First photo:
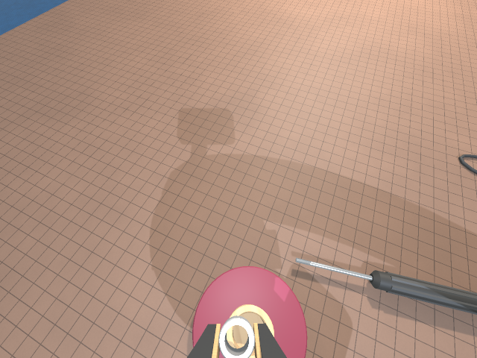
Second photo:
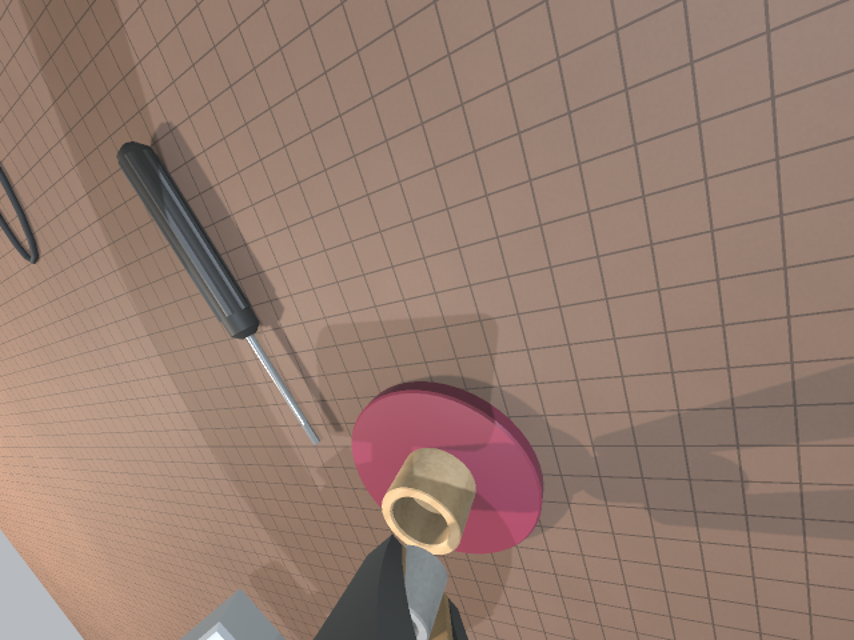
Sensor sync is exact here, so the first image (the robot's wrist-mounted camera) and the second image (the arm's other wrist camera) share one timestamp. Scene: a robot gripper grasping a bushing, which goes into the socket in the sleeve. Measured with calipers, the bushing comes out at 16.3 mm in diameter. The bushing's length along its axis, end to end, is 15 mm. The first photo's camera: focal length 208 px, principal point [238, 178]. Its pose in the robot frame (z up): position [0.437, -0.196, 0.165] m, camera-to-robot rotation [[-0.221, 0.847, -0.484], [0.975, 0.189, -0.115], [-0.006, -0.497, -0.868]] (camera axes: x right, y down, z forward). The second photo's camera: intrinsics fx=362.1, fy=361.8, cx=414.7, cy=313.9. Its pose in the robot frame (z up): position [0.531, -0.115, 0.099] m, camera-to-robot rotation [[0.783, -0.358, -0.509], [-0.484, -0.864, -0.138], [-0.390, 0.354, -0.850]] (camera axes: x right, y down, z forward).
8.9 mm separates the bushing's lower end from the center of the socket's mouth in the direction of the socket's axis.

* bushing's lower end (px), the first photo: [237, 334]
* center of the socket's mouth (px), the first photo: [249, 333]
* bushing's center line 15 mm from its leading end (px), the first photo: [236, 339]
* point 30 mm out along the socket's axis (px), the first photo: [252, 344]
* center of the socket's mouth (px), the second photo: [419, 522]
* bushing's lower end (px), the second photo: [421, 566]
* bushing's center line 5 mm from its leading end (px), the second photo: [414, 583]
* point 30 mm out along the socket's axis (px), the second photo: [371, 628]
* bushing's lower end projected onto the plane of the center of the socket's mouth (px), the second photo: [432, 539]
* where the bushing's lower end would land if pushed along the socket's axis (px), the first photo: [237, 332]

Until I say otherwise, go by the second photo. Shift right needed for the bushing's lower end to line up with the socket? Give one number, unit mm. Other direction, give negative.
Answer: -5.5

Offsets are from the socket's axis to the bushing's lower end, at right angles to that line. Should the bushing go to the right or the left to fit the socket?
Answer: It should go to the left.

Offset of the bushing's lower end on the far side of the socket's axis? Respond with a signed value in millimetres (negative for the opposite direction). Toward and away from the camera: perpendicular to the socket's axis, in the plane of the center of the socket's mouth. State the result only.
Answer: 3.9

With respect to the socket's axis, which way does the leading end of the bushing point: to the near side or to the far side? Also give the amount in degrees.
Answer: 0°

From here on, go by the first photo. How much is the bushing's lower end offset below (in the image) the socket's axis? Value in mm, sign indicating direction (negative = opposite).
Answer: -0.5
